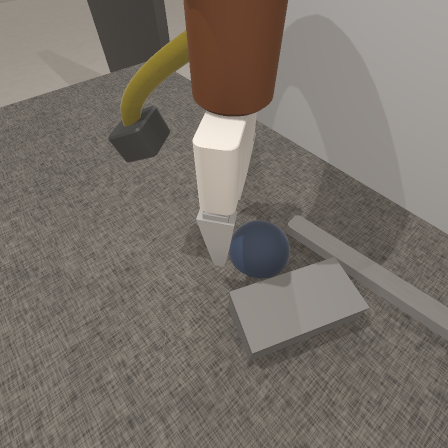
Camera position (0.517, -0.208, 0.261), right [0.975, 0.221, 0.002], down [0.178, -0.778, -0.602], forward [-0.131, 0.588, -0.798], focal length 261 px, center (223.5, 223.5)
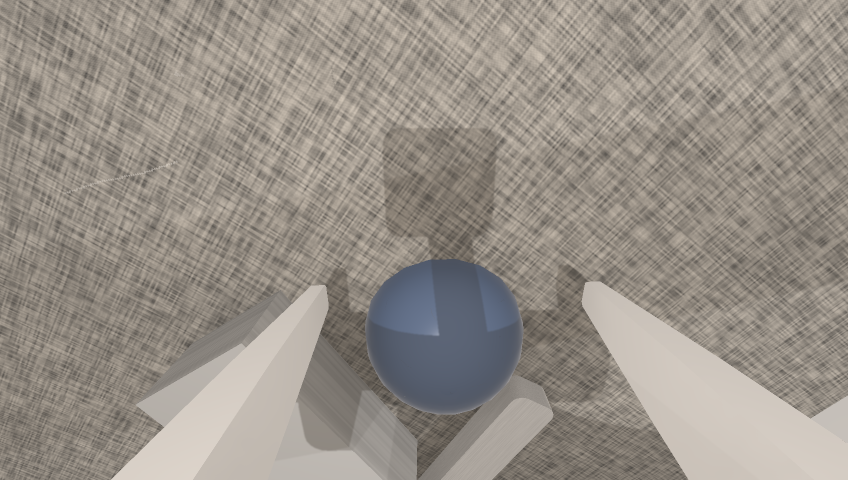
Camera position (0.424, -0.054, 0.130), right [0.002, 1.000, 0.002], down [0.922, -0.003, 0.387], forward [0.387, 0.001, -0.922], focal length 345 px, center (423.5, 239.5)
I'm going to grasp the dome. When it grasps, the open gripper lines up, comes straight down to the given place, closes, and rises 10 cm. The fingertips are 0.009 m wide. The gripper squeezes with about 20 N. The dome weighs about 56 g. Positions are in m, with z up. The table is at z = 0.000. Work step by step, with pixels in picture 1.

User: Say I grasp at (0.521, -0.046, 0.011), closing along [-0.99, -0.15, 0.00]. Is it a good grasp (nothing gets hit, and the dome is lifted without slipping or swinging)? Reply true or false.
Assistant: Open fingertips: (219, 243) and (296, 248)
Their height above the table: 0.011 m
Way in: clear.
The fingers overlap it by 0.025 m from their tips.
Width at the pads: 0.067 m
Once gripped, the pads press on it about 20° from head-on.
Weight: about 56 g
Center of mass: (260, 244), 0.001 m horizontally from the middle of where it's gripped
The pads can hold that.
Answer: true
